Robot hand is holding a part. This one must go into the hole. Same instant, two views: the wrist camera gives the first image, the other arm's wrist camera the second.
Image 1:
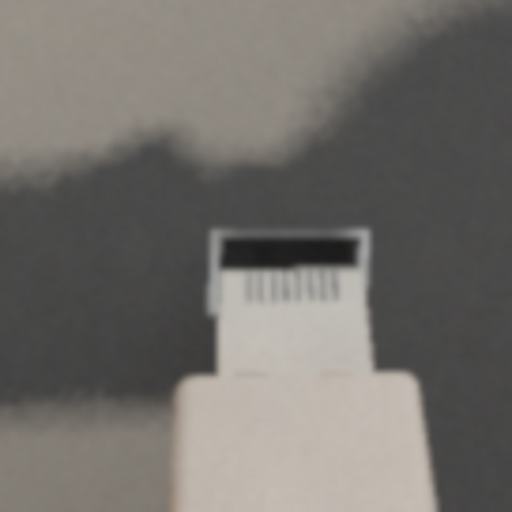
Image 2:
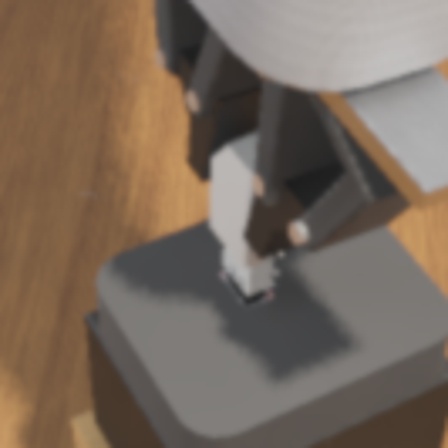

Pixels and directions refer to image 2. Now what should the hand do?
Roll the part 2 deg clockwise, as seen from its tail end. Then slide it straight in.
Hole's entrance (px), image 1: [288, 272]
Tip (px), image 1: [291, 302]
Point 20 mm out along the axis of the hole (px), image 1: [302, 461]
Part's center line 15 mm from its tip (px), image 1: [296, 446]
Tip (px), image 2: [247, 275]
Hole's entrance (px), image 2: [246, 284]
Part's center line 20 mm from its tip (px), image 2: [251, 223]
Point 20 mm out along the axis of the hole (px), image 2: [249, 232]
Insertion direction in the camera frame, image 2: [-0.03, 0.64, 0.77]
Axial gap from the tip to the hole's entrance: 3.6 mm
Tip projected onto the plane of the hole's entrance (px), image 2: [246, 285]
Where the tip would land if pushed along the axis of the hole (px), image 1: [288, 271]
